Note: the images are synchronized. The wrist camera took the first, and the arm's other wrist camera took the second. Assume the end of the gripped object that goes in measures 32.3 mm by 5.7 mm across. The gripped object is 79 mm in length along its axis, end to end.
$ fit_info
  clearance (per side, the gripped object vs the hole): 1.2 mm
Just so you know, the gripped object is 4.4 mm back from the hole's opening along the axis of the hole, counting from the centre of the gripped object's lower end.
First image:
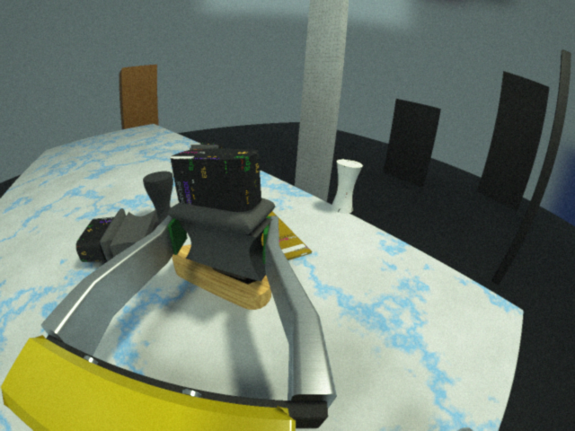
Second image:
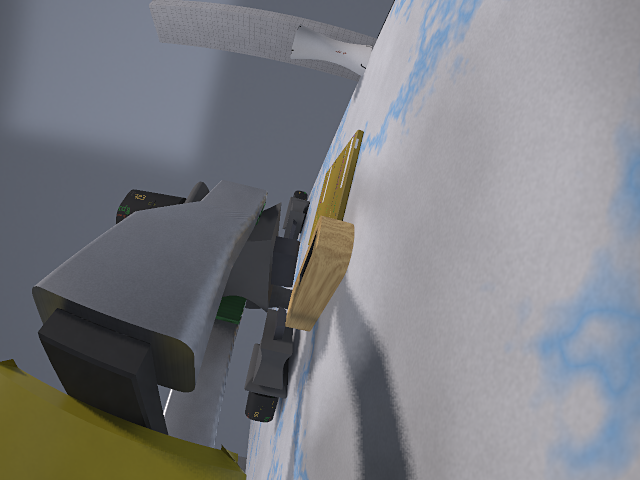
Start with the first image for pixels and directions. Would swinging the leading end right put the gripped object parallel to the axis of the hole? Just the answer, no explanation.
no
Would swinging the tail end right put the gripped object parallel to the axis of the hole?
yes
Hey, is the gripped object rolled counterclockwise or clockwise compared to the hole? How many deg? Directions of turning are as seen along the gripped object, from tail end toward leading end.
counterclockwise, 2°
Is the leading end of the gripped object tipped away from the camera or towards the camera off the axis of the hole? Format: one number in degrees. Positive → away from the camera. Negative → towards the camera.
-3
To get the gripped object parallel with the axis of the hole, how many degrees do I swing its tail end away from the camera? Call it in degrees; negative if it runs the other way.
-3
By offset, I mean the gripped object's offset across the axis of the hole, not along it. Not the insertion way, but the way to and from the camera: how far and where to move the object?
3.9 mm farther from the camera
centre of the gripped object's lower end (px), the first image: (230, 272)
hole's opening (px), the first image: (234, 273)
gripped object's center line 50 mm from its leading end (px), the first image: (218, 203)
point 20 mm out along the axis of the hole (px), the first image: (232, 250)
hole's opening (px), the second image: (306, 262)
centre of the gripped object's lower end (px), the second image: (295, 268)
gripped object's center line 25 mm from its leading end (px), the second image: (241, 258)
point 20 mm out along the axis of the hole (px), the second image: (264, 252)
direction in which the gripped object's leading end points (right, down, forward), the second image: [0.98, 0.18, 0.05]
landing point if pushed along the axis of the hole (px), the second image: (305, 270)
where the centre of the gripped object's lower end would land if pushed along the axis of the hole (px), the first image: (231, 277)
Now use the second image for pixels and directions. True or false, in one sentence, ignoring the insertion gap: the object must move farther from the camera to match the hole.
True, it must move farther from the camera.
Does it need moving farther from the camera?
Yes.
